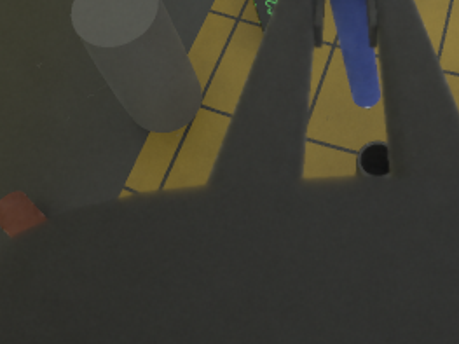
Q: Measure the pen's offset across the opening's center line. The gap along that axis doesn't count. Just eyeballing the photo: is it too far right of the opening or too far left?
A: It's too far left.
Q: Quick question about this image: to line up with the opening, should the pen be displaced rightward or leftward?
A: It should be displaced rightward.
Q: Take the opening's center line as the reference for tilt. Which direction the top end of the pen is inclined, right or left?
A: It is inclined to the left.
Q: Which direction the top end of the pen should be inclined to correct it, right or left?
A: It should be inclined to the right.
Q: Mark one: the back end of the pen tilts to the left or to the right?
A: left
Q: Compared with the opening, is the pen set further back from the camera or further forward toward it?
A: Further back
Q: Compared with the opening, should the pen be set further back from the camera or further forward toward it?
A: Further forward
